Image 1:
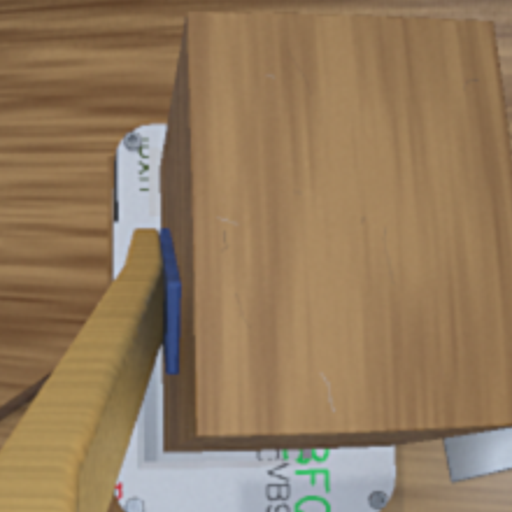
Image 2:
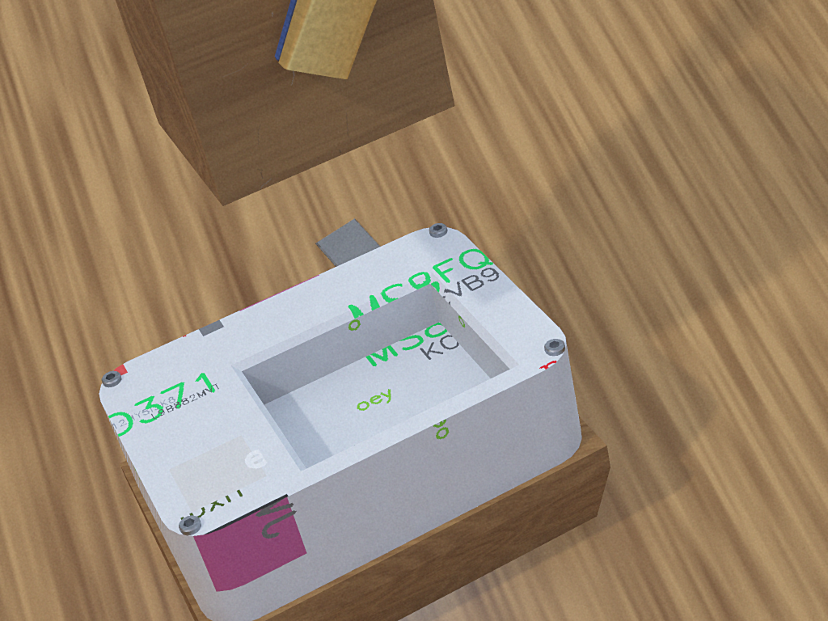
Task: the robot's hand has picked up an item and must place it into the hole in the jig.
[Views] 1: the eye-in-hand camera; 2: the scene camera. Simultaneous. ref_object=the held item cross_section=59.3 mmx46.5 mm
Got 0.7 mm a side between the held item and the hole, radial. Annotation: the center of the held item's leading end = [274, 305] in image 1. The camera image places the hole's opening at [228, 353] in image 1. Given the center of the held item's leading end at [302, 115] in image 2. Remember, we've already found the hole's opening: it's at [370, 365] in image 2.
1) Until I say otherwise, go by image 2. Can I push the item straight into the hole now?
Yes. It's lined up and straight, so push it straight in.
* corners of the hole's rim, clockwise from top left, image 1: [142, 249], [306, 249], [313, 458], [144, 461]
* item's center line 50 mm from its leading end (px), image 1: [326, 250]
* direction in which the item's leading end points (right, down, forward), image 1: [0.00, 0.26, 0.97]
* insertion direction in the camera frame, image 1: [0.00, 0.26, 0.97]
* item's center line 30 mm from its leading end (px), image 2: [271, 3]
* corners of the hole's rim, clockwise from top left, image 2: [239, 366], [429, 278], [509, 364], [304, 463]
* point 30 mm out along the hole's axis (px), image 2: [346, 279]
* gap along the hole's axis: 80 mm
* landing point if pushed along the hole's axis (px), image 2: [372, 364]
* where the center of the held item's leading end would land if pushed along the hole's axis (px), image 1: [227, 354]
